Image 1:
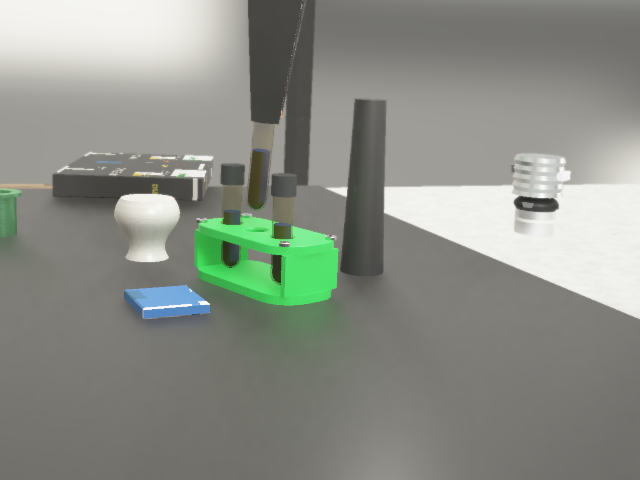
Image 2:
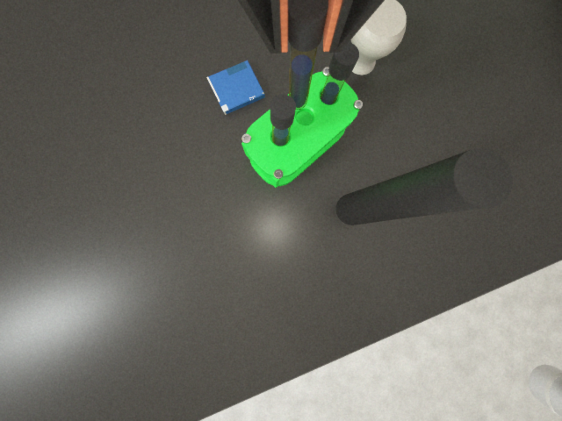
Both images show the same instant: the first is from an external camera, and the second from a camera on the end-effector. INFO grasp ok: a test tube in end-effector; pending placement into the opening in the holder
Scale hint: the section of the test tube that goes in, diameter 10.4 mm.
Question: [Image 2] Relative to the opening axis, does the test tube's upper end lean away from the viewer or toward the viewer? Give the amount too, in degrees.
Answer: toward, 5.1 degrees
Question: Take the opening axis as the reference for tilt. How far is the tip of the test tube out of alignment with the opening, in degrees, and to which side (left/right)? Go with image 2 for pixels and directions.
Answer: 2.7 degrees, right
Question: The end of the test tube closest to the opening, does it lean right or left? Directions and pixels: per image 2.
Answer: It leans right.
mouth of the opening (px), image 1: [256, 229]
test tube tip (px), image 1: [255, 210]
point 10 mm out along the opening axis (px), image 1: [256, 210]
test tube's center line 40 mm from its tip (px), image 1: [263, 131]
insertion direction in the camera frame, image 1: [-0.04, 0.98, 0.20]
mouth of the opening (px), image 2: [305, 115]
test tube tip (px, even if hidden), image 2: [297, 104]
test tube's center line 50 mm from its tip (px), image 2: [306, 20]
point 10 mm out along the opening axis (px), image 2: [308, 106]
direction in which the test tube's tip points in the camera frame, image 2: [0.03, 0.01, 1.00]
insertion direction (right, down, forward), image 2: [-0.04, 0.09, 1.00]
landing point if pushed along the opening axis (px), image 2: [295, 115]
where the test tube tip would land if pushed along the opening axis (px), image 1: [254, 231]
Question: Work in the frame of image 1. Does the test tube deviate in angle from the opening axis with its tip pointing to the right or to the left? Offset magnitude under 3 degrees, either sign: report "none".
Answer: left
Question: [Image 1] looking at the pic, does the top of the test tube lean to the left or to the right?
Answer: right
